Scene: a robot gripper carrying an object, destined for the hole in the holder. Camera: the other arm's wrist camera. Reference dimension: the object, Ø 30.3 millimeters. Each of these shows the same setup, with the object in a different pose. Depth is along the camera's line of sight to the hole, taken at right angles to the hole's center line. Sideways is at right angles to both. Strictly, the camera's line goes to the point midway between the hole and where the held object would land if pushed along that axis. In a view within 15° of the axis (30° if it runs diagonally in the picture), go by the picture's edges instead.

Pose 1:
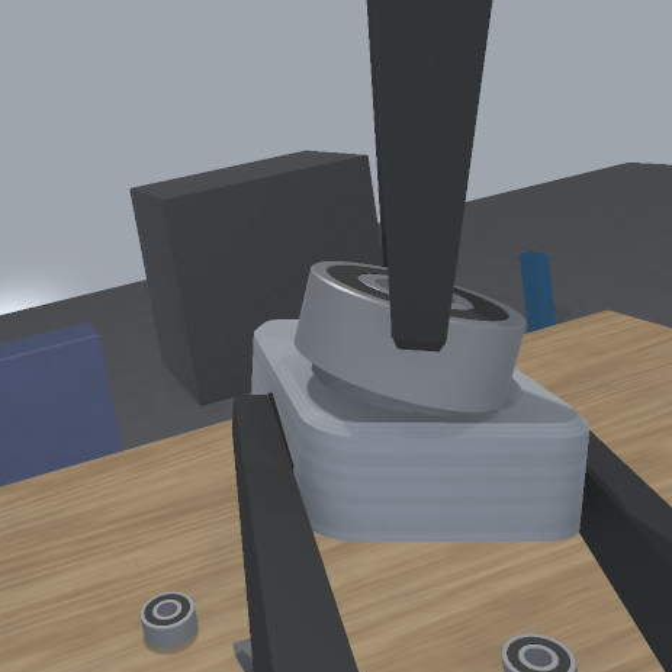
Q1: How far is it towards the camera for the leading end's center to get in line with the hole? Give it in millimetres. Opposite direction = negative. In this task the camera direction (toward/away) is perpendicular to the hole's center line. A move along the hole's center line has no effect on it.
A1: -6.1
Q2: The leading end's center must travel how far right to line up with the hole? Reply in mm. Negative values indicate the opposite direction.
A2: +2.5
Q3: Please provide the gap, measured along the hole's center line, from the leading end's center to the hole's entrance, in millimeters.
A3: 3.2 mm

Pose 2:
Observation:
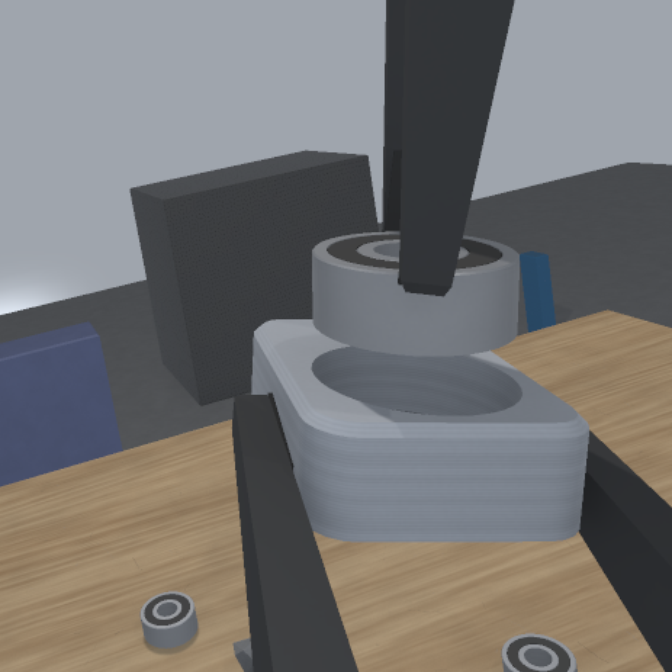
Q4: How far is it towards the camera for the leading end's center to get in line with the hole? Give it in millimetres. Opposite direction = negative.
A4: +3.1
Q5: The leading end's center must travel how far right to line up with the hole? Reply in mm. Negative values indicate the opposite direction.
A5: +0.8
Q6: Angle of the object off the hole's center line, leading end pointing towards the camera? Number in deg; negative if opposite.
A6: -2
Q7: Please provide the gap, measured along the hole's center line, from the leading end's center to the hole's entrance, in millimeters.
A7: 7.5 mm

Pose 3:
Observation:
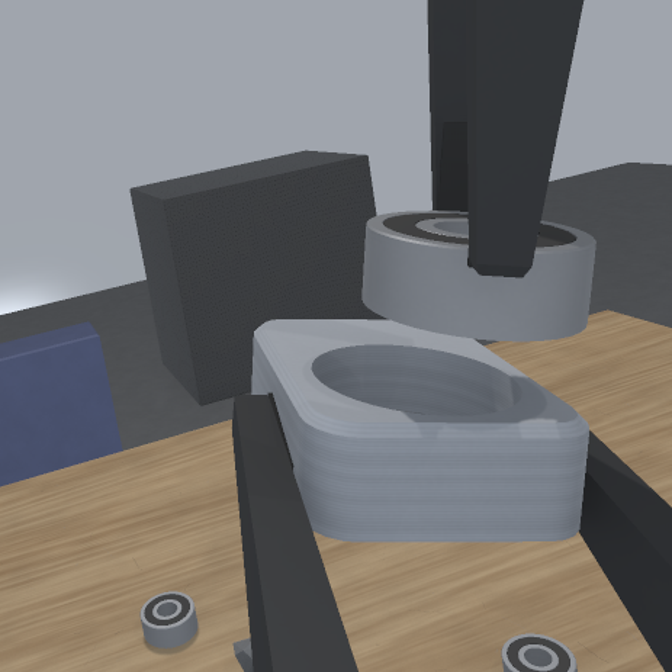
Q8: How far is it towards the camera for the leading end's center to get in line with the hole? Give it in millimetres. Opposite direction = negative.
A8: -2.4
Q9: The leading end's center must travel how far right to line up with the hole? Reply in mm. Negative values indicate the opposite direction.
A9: -7.2
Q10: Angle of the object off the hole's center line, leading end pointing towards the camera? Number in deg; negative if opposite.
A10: -1
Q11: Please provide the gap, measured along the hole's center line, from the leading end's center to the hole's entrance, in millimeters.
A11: 12.4 mm

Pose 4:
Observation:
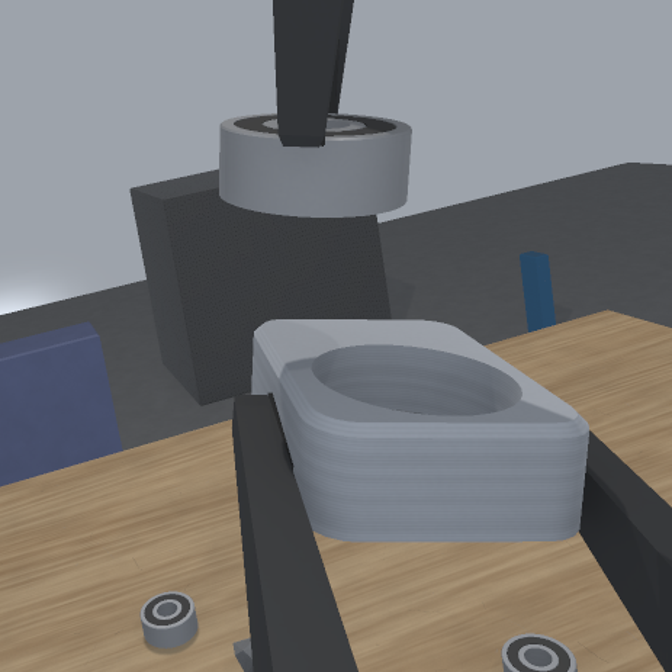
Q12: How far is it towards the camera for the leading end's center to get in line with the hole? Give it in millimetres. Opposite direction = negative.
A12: +8.0
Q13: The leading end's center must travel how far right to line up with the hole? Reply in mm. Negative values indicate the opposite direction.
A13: +17.2
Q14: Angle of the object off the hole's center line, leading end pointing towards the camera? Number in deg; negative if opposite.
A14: -6
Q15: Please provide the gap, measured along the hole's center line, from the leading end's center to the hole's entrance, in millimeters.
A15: 26.4 mm

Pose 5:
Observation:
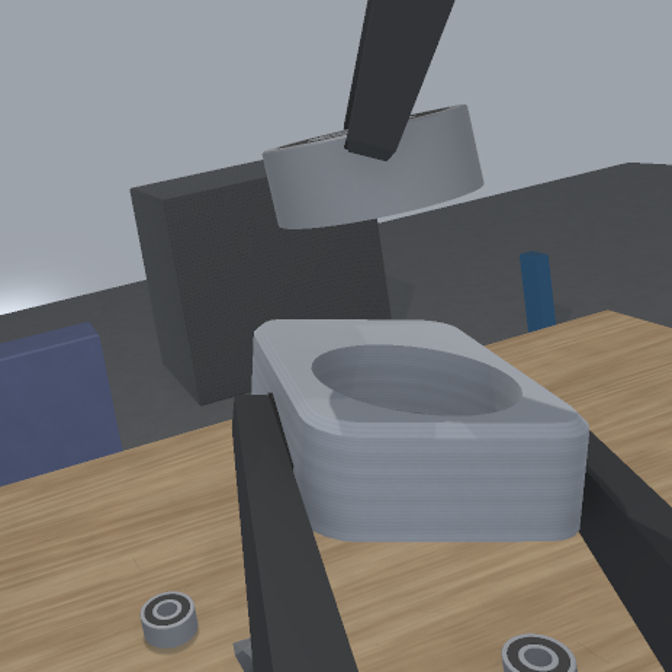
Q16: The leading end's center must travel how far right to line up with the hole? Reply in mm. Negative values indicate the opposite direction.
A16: +6.7
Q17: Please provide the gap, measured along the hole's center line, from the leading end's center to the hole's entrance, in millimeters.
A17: 26.4 mm

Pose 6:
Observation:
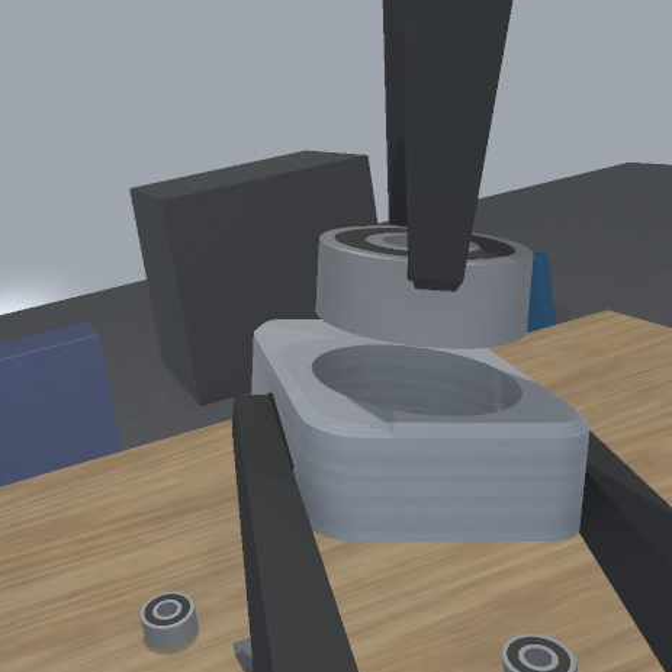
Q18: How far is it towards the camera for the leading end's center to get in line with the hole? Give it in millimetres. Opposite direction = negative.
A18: 0.0
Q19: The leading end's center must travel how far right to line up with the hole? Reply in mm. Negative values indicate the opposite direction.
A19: 0.0
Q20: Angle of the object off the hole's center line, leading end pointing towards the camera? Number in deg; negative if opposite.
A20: 0
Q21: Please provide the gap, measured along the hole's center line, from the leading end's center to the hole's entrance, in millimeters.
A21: 9.3 mm

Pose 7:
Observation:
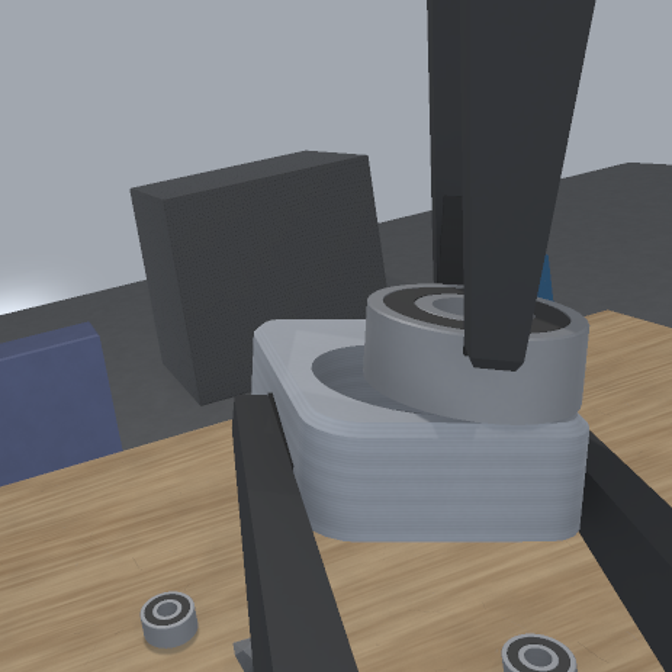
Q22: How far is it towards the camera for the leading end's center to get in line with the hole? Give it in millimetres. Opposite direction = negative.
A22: -0.3
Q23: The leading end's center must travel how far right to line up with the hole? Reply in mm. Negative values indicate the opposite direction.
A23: -7.8
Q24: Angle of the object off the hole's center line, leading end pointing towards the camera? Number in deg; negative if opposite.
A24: 0
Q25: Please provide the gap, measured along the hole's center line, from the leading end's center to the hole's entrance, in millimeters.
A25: 0.1 mm

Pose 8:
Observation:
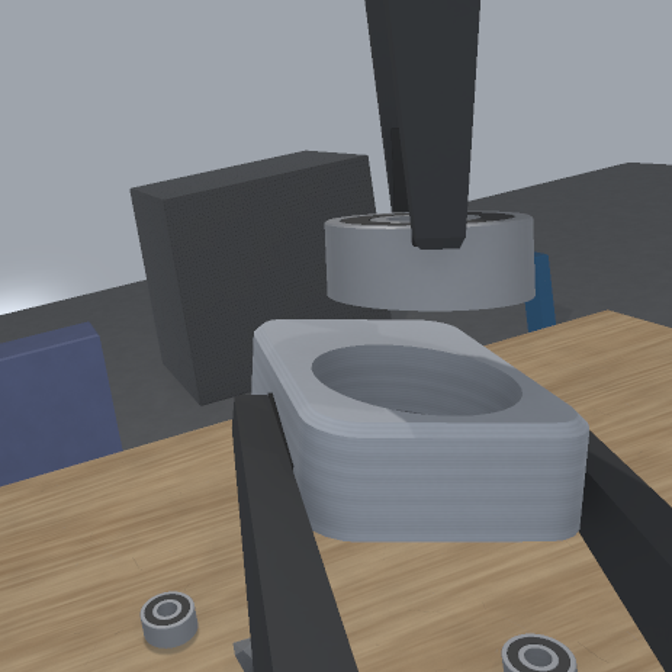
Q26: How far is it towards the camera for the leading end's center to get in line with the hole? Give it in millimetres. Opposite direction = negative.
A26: +3.4
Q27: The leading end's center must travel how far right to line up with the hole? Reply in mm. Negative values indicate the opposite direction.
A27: -1.2
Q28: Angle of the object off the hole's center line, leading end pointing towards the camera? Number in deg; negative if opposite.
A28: +4
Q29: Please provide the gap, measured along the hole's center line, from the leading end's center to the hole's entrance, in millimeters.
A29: 12.5 mm
